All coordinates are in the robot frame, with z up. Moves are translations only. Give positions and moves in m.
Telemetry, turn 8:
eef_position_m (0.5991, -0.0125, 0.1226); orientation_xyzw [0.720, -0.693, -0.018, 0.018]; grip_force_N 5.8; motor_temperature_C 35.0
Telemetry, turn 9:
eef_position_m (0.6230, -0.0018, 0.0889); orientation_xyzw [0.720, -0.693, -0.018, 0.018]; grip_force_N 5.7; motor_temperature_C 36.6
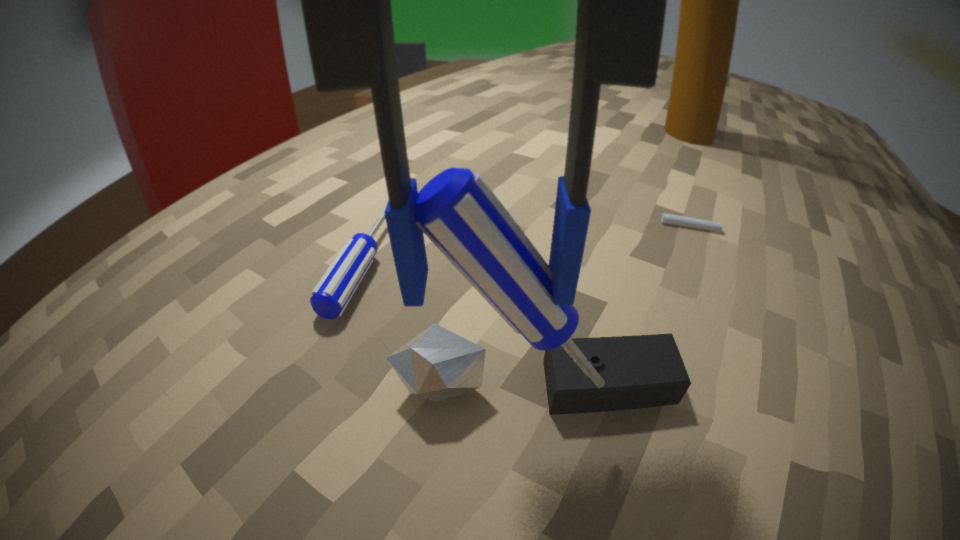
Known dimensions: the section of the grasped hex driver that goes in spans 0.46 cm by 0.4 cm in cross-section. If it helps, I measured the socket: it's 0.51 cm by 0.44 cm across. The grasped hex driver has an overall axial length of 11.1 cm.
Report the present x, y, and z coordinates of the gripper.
(0.6230, -0.0018, 0.0889)

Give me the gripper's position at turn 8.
(0.5991, -0.0125, 0.1226)

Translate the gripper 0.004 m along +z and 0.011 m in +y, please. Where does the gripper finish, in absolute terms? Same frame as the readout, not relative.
(0.6230, 0.0092, 0.0929)

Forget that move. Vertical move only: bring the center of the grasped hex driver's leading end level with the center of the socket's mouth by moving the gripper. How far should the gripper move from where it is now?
(0.0000, 0.0000, -0.0106)
